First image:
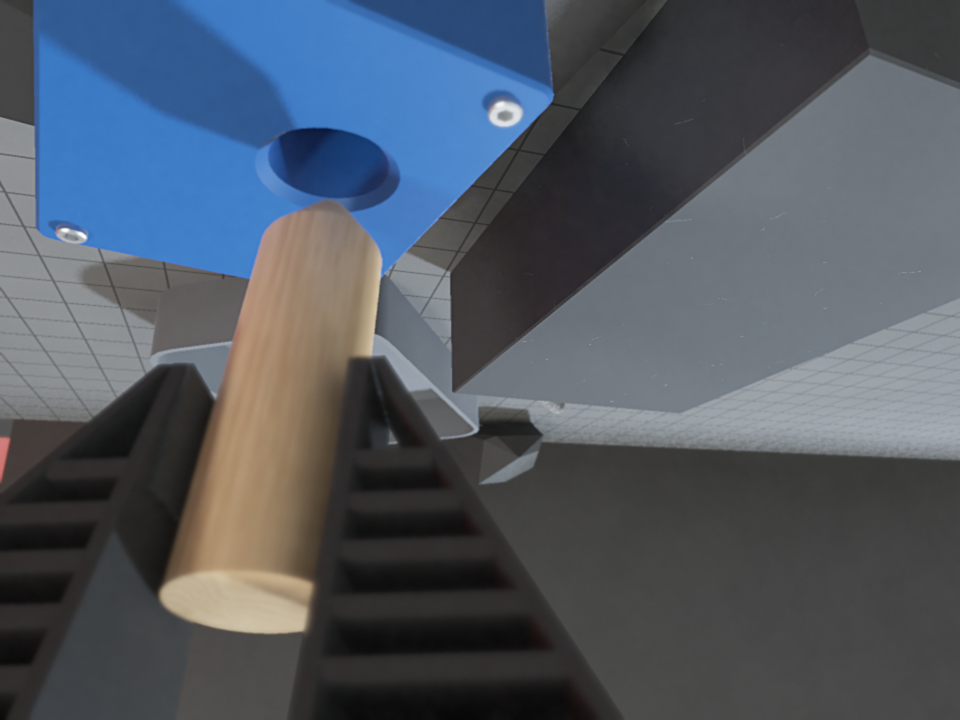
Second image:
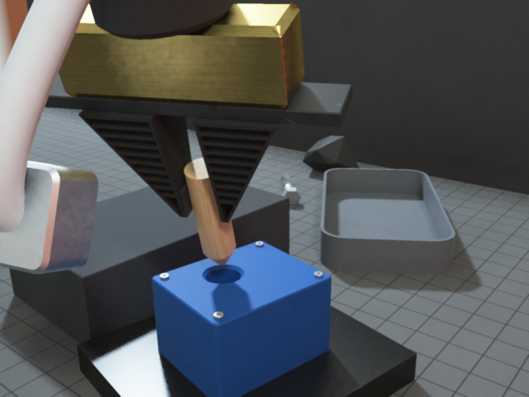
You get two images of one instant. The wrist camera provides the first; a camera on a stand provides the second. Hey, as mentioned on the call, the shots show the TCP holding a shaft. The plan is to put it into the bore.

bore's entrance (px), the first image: (329, 174)
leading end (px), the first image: (330, 212)
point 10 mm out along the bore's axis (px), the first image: (326, 230)
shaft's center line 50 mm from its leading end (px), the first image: (270, 519)
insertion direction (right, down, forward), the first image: [-0.04, -0.94, 0.35]
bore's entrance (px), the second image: (223, 273)
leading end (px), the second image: (222, 261)
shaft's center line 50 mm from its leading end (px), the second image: (205, 183)
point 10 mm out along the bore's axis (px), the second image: (222, 256)
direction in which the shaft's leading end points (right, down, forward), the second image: [0.11, 0.78, 0.61]
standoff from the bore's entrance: 7 mm
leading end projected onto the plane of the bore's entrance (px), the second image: (222, 273)
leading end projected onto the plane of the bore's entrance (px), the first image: (332, 175)
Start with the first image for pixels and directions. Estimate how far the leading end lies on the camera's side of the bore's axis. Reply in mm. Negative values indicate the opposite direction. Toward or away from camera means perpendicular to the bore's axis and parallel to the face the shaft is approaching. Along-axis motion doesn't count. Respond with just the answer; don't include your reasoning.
0
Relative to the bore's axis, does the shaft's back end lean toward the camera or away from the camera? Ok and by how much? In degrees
toward, 18 degrees
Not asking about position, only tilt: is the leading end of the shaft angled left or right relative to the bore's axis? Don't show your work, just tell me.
right
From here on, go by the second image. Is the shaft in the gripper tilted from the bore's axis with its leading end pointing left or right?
right
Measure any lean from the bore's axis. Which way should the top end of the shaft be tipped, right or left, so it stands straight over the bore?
It should be tipped right.
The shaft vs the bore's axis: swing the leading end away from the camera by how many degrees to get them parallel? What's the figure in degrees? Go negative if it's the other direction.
-18
